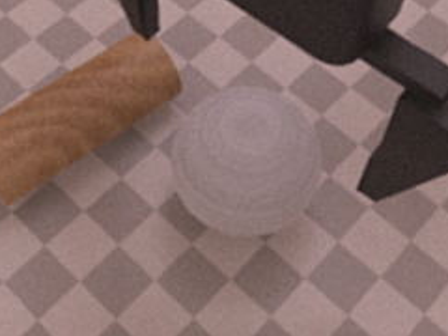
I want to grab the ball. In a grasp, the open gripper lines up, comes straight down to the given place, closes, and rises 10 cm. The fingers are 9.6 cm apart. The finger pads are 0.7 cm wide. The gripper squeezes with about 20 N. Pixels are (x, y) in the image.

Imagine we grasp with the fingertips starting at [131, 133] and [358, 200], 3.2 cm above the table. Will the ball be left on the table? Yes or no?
No
